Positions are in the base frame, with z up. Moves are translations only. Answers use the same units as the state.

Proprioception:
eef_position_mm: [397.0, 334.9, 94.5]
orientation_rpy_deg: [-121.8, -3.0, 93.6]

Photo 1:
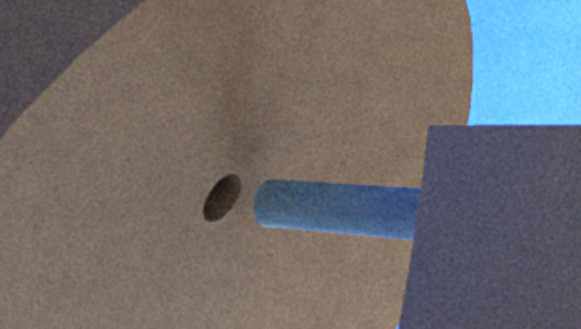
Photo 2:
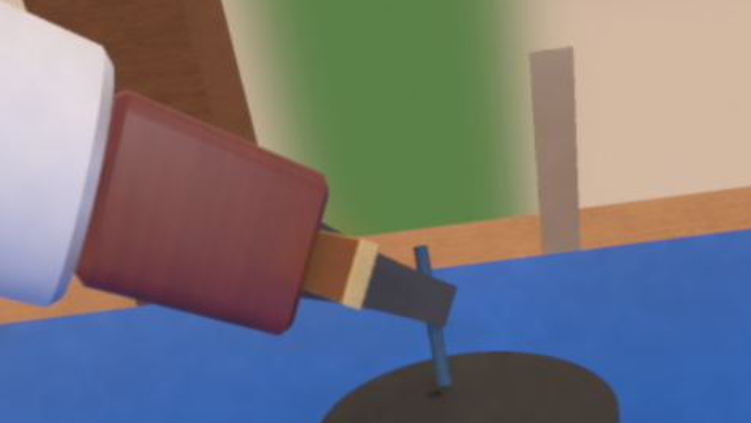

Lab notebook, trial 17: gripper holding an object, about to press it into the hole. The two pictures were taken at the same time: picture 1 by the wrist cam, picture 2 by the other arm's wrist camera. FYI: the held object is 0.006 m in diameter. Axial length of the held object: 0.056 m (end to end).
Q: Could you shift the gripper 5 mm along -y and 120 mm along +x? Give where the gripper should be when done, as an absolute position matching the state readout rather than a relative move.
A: [517.0, 329.9, 94.5]
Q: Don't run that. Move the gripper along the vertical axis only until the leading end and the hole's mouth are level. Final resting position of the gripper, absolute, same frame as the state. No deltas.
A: [397.0, 334.9, 91.0]
